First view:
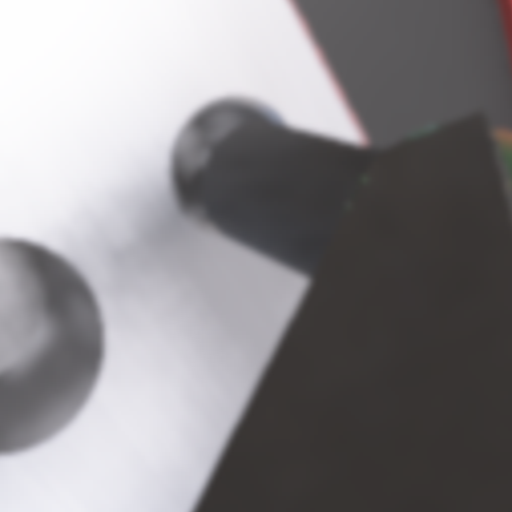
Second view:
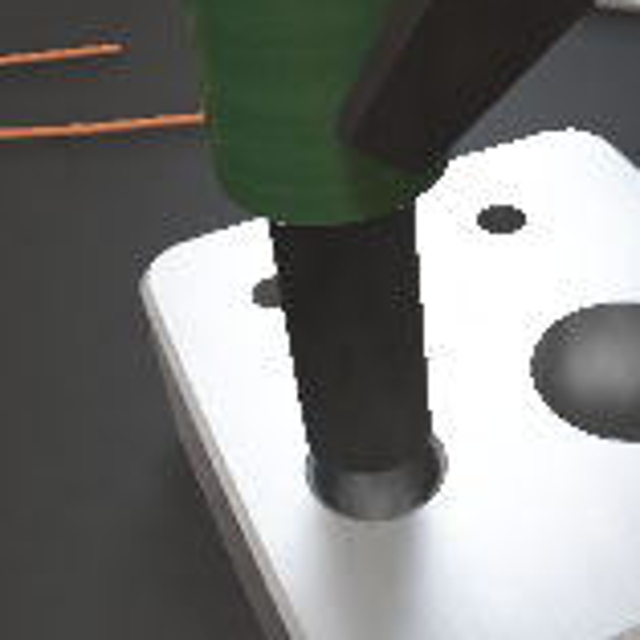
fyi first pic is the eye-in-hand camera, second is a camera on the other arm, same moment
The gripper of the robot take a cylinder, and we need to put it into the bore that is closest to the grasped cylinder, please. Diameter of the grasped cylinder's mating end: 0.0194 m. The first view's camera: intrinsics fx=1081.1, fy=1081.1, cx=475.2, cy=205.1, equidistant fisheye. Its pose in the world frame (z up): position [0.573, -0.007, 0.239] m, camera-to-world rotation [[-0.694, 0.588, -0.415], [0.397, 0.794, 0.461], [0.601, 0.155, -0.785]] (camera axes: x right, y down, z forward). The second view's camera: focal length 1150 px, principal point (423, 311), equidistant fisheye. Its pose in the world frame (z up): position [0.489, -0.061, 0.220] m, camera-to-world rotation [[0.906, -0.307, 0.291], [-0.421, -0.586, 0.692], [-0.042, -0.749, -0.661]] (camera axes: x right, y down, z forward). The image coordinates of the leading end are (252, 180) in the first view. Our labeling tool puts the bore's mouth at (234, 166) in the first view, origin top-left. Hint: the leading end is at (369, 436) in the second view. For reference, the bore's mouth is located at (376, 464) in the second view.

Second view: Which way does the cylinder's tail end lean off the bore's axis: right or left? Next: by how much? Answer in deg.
Left, 1 deg

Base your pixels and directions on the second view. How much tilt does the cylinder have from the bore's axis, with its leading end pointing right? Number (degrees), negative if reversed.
1

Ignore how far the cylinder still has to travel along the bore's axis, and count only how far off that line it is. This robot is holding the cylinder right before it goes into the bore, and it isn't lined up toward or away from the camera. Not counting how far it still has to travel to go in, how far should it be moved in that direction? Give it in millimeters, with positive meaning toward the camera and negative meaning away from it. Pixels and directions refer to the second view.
+2 mm

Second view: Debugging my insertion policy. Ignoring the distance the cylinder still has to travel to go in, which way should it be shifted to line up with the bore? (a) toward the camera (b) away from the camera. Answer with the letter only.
a

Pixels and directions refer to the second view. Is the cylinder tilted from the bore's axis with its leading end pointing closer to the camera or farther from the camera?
Closer

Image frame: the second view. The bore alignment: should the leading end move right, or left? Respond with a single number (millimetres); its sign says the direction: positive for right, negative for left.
1

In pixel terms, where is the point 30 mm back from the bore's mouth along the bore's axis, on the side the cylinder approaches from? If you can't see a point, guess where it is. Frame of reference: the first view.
(328, 194)

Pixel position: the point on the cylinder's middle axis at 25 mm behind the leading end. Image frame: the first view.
(335, 211)

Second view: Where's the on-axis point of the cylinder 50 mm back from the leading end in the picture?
(333, 153)

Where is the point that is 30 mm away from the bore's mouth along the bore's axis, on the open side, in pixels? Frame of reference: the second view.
(360, 318)

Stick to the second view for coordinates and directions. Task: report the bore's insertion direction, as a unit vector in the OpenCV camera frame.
[0.04, 0.75, 0.66]

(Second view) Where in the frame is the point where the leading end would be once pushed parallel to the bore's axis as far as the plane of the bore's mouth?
(371, 455)

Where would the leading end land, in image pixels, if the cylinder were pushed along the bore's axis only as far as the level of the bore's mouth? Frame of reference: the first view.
(240, 177)
